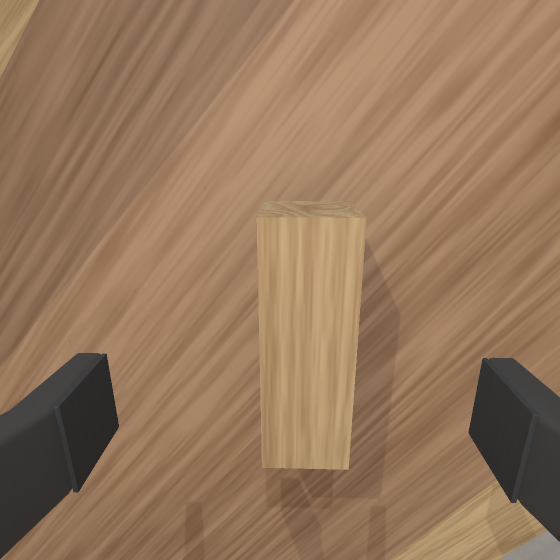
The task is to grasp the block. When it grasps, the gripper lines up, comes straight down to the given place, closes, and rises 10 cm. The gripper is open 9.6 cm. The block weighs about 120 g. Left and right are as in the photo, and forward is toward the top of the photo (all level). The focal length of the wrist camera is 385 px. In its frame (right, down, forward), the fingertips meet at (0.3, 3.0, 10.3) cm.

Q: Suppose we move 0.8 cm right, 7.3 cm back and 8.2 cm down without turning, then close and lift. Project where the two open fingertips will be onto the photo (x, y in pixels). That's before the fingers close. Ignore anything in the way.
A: (215, 416) and (396, 419)

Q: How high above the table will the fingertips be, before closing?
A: 1.1 cm

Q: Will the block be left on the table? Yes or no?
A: No

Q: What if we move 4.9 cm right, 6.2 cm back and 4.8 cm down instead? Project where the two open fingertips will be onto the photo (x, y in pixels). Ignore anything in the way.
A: (292, 448) and (517, 453)

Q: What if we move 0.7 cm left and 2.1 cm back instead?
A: (99, 452) and (437, 458)

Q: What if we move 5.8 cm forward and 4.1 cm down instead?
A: (144, 162) and (446, 161)

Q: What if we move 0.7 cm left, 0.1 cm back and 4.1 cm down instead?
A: (144, 326) and (405, 328)
